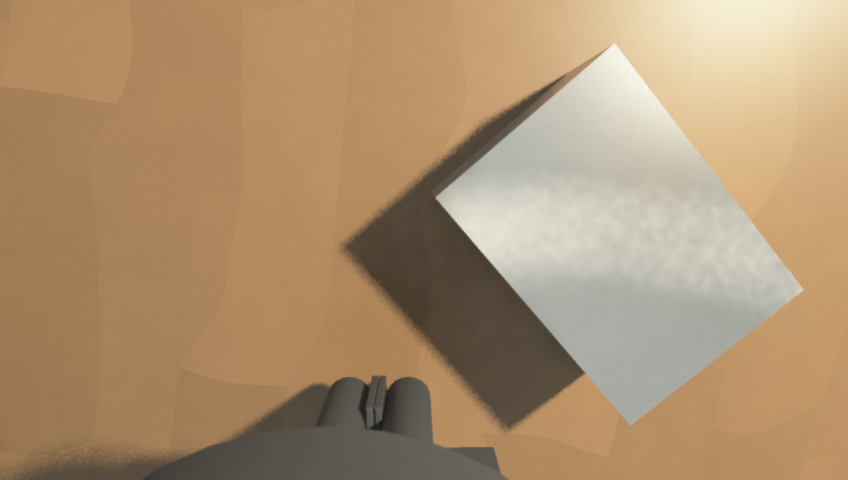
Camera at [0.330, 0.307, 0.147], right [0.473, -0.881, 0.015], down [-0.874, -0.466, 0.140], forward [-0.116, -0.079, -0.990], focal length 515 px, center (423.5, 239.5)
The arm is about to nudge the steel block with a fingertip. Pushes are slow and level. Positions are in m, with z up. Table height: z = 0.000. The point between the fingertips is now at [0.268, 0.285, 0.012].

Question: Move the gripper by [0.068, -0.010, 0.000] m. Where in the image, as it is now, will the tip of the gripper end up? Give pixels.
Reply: [531, 205]

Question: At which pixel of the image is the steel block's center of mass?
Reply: [598, 235]

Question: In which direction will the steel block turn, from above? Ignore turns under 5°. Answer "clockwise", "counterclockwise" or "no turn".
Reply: clockwise
